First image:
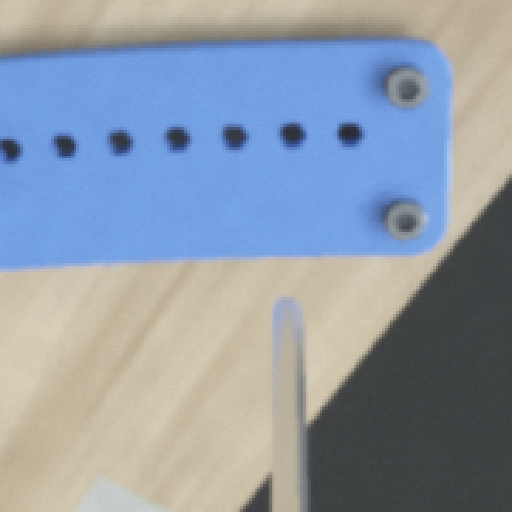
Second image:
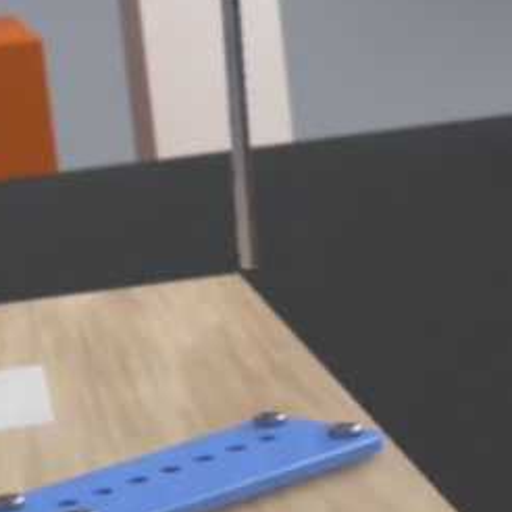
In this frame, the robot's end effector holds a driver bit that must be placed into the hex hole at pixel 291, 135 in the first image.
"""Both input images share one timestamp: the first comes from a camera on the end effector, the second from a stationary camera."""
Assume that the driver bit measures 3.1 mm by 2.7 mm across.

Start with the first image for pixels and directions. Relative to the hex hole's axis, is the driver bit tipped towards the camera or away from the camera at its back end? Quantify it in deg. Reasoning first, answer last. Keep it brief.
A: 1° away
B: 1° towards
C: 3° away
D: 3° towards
Leading end at (287, 307)
30 mm back along its center line: (289, 477)
If it were straight, that would be at (287, 463)
The difference has a component of 13.7 px away from the camera
At about 9.71 px/mm, that's 13.7 / 9.71 = 1.4 mm
Its back end leans asin(1.4 / 30) = 3° that way, so its leading end points towards the camera
Answer: C

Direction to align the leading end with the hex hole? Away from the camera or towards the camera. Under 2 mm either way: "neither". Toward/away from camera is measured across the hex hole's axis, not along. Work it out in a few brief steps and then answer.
The first image: leading end at (287, 307), hex hole at (291, 135)
The second image: leading end at (249, 267), hex hole at (235, 448)
Let g be the gap along the axis, d the offset away from the first image's camera, and s the offset to the right in the first image
s ≈ -0.4 mm
In the first image it looks 18.1 mm out along the axis: 0.32 g + 0.95 d = 18.1
In the second image it looks 27.7 mm out along the axis: 0.97 g - 0.19 d + 0.15 s = 27.7
Solving: g = 30.3 mm, d = 8.8 mm
Answer: Towards

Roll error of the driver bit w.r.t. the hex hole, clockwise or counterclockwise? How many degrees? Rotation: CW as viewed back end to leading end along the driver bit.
Unclear from this view: somewhere between 15° clockwise and 13° counterclockwise. A closer look or another angle would help.

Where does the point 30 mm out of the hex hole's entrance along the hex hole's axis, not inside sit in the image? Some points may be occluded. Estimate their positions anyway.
(292, 230)

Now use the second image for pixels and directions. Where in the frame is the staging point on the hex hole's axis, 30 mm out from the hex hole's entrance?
(215, 265)

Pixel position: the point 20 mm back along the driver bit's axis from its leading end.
(240, 139)

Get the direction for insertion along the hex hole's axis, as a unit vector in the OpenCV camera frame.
[0.12, 0.98, 0.16]

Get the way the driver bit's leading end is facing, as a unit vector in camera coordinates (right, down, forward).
[0.09, 0.98, 0.19]

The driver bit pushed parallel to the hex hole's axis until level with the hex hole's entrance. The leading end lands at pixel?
(270, 455)

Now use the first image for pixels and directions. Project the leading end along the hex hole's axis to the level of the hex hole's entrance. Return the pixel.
(288, 201)
